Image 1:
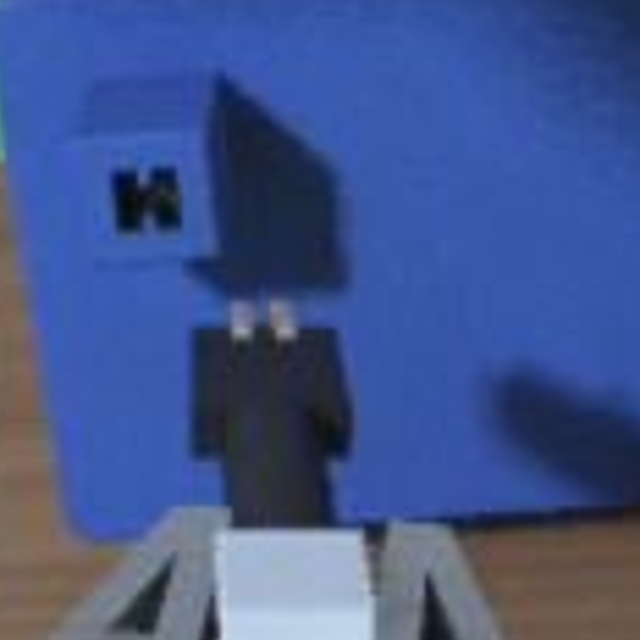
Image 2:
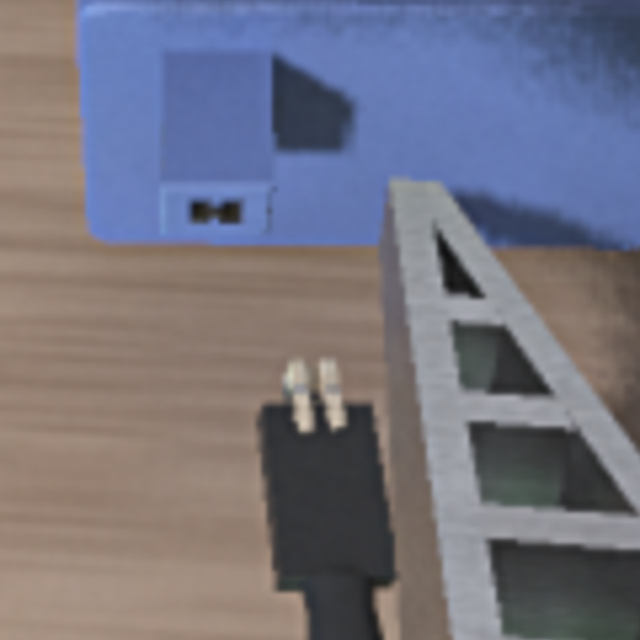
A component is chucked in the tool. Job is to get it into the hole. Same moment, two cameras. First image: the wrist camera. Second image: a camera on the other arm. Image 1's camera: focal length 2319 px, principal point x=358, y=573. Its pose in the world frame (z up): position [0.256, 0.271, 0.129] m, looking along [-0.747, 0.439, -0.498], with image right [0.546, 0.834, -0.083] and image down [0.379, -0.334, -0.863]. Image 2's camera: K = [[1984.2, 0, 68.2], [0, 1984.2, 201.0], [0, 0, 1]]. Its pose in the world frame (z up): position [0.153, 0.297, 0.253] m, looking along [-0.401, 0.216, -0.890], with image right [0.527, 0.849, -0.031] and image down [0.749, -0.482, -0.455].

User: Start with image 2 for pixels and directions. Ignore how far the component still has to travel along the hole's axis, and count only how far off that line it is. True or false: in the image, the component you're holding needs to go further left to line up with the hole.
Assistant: True
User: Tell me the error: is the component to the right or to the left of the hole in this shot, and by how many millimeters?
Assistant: To the right, 10 millimeters
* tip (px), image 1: x=260, y=329
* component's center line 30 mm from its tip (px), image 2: x=343, y=625
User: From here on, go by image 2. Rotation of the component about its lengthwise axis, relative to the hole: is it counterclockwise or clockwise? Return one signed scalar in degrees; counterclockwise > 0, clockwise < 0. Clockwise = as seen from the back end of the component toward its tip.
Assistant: -7.0
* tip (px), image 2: x=308, y=368
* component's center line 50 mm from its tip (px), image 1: x=286, y=562
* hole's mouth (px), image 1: x=146, y=201
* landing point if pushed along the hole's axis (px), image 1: x=267, y=258
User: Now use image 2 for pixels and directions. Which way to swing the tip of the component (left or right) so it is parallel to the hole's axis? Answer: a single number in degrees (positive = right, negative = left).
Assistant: 5.5
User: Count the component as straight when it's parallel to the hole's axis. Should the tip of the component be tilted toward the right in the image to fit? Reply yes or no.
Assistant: yes
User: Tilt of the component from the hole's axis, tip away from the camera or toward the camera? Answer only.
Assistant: away
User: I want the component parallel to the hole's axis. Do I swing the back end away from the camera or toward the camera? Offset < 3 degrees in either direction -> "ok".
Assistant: away
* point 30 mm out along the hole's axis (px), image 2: x=216, y=466
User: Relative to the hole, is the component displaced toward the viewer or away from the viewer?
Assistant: Away from the viewer
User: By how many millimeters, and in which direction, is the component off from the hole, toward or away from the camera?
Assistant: 7 mm away from the camera
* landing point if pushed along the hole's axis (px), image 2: x=304, y=238
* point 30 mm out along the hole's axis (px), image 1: x=114, y=337
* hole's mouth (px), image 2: x=215, y=212
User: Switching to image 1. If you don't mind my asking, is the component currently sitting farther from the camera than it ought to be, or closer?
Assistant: farther
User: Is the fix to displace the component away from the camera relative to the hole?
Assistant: No
